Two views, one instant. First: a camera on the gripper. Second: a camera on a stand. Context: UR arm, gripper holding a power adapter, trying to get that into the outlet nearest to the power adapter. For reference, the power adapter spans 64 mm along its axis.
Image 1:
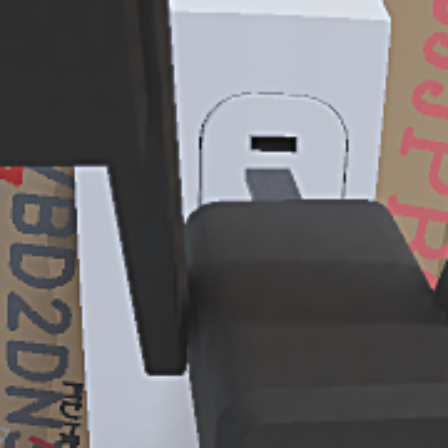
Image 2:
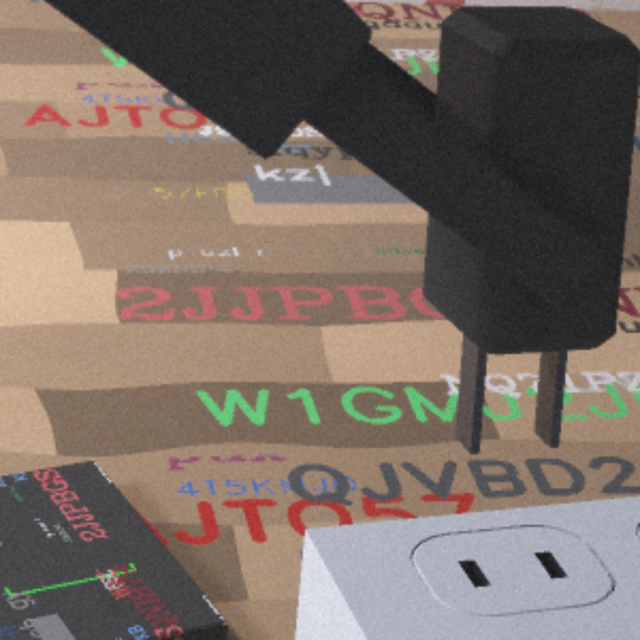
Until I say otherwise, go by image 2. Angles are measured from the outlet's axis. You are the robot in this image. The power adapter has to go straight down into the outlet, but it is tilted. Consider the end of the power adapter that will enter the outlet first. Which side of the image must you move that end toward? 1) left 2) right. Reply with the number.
1
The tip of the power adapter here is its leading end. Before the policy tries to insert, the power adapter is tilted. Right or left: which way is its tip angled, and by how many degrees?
Right, 3 degrees
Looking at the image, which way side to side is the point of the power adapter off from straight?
Right
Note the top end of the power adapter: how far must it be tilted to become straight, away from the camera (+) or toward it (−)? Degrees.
-7°
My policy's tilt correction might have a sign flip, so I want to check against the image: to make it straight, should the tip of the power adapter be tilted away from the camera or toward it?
The tip should be tilted away from the camera.
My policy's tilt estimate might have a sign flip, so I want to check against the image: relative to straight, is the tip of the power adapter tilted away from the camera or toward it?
The tip is tilted toward the camera.
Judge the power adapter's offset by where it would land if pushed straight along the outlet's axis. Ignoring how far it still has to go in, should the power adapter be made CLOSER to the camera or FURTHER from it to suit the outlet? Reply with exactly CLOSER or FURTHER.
FURTHER
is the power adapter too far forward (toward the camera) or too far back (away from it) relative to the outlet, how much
too far forward, 3 mm
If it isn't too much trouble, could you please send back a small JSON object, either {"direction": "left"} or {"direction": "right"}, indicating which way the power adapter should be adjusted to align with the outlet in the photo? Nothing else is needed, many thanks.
{"direction": "right"}
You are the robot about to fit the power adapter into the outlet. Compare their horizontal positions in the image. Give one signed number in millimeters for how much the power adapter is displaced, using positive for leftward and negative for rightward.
+3 mm
